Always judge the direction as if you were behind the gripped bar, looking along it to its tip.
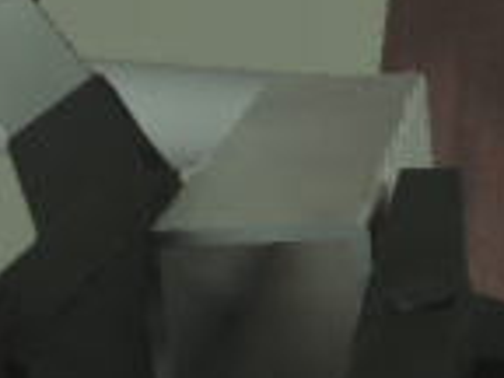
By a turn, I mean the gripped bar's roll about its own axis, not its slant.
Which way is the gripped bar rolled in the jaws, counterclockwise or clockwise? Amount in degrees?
4° counterclockwise
